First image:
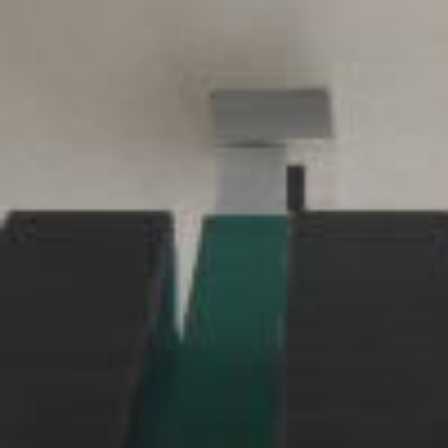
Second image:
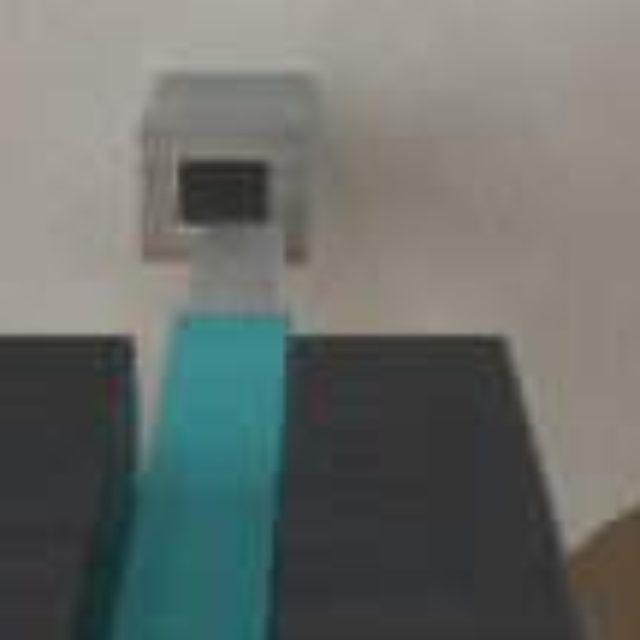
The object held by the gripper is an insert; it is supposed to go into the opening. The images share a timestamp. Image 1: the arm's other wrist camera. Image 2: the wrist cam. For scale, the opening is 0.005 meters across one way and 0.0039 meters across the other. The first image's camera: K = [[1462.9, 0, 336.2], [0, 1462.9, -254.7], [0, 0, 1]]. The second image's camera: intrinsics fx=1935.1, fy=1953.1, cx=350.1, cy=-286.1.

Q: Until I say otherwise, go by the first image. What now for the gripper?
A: Tilt the insert's rear end 2° right and 2° to the far side, pivoting on its leading end. Shift the insert 1.2 mm right and 2.6 mm to the far side. Then guide it straight in.
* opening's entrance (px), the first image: (271, 189)
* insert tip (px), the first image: (255, 166)
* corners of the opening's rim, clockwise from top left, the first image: (237, 167), (305, 165), (305, 211), (238, 213)
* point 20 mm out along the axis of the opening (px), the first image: (269, 368)
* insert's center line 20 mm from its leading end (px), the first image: (237, 333)
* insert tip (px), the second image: (242, 249)
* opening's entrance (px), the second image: (223, 194)
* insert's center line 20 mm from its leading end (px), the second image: (218, 467)
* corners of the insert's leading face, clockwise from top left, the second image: (201, 221), (283, 221), (283, 277), (202, 277)
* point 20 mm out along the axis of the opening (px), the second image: (179, 383)
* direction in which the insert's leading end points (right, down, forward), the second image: [0.00, -0.22, 0.98]
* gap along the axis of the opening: 1.2 mm
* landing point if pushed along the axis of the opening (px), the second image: (244, 240)
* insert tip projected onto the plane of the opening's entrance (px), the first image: (255, 158)
